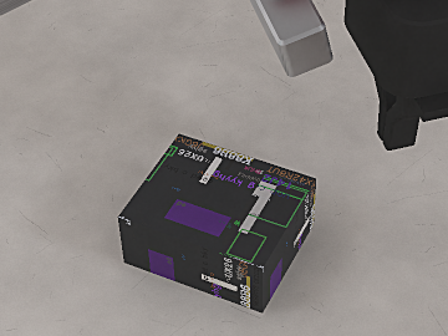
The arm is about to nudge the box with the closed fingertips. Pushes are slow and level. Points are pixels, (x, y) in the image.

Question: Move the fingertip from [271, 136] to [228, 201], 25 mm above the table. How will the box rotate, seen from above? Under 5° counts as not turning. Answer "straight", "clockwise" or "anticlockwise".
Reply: straight
